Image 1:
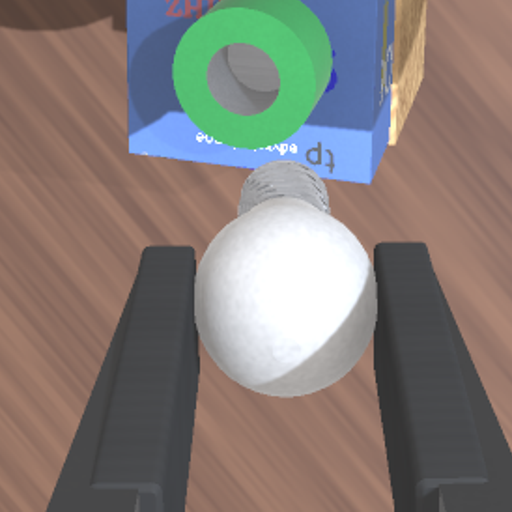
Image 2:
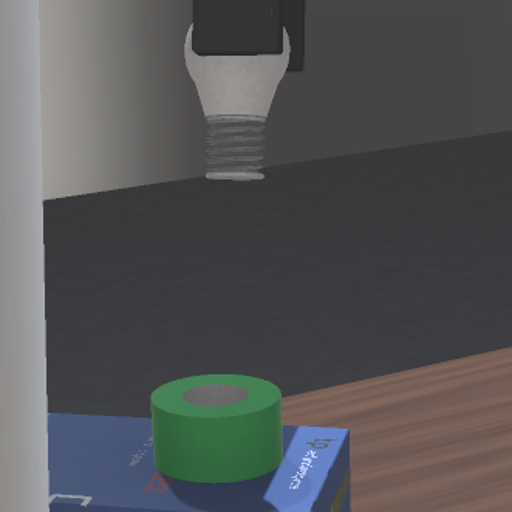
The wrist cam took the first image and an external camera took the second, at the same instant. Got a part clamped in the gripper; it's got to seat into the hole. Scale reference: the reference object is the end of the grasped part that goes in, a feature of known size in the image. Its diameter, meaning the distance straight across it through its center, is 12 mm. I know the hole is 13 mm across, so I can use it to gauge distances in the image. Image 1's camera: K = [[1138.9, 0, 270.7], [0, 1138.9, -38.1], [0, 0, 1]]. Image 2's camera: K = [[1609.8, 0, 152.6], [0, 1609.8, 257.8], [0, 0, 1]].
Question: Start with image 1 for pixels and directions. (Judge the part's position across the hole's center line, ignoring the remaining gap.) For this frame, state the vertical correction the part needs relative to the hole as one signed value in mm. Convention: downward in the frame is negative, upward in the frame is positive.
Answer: +1.5 mm
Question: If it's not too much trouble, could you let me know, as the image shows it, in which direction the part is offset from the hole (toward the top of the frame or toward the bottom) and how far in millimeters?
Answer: Toward the bottom of the frame, 1.5 mm
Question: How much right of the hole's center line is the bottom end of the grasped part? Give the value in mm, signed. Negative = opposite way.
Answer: 17.2
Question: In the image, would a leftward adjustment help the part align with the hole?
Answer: Yes
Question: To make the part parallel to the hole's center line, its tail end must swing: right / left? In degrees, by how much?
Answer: left, 15 degrees
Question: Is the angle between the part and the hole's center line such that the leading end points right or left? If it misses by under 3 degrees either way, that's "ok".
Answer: left
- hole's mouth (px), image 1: [243, 79]
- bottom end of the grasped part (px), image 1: [283, 198]
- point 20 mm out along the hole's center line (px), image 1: [205, 123]
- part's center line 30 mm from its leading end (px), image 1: [286, 322]
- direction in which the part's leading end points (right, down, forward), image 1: [0.00, -0.24, 0.97]
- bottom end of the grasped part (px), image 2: [234, 178]
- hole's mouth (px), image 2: [215, 395]
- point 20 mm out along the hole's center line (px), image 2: [211, 295]
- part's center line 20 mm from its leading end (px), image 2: [236, 76]
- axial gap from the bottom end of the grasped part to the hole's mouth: 39.1 mm
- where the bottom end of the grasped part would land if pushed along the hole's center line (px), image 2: [241, 367]
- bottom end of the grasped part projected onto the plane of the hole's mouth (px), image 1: [343, 97]
